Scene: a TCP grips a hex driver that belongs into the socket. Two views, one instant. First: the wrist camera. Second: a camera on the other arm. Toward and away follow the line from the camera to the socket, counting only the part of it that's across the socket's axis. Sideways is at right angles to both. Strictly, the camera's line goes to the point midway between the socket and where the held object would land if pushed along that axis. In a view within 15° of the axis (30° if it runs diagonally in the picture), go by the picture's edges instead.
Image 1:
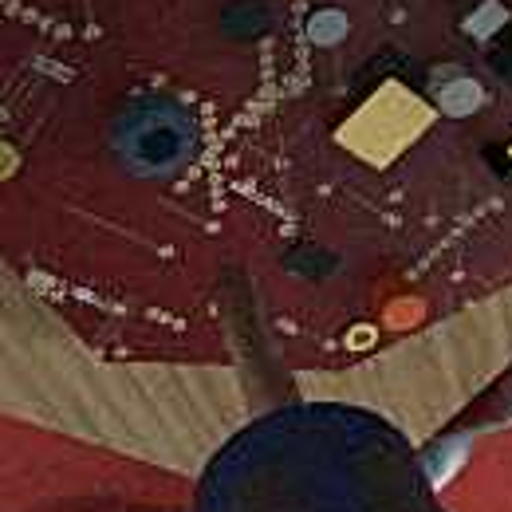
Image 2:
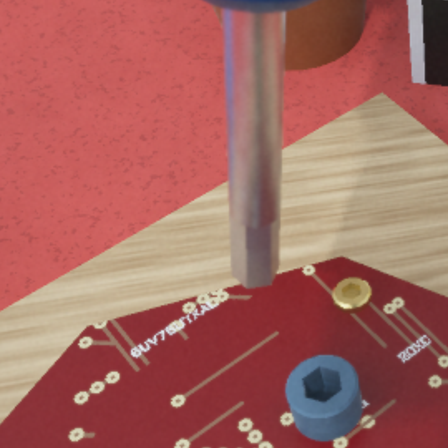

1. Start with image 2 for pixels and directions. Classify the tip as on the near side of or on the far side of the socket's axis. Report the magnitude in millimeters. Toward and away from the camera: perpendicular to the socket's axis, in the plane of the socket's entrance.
near side, 0.6 mm
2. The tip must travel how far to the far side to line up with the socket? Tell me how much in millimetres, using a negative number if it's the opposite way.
0.6
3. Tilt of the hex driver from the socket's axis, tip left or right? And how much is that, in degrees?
left, 10°
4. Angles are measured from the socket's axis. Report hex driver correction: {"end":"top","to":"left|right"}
{"end":"top","to":"left"}
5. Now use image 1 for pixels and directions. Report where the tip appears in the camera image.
[231, 280]
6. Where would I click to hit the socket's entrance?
[160, 145]
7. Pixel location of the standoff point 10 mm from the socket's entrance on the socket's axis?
[176, 182]
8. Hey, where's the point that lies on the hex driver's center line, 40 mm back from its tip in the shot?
[306, 496]
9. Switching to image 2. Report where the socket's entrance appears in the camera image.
[321, 384]
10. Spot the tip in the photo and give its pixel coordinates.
[255, 273]
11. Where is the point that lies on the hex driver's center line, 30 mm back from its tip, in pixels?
[254, 44]
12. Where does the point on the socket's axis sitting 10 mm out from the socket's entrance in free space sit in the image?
[312, 343]
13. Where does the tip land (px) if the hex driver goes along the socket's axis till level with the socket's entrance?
[292, 397]
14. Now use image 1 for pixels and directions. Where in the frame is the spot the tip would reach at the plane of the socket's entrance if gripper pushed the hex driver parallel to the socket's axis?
[180, 165]
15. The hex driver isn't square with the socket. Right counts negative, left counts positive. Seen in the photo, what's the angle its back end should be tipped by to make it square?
-2°
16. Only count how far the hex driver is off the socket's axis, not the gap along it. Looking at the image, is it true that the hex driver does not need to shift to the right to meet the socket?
Yes
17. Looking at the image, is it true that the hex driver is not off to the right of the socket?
No
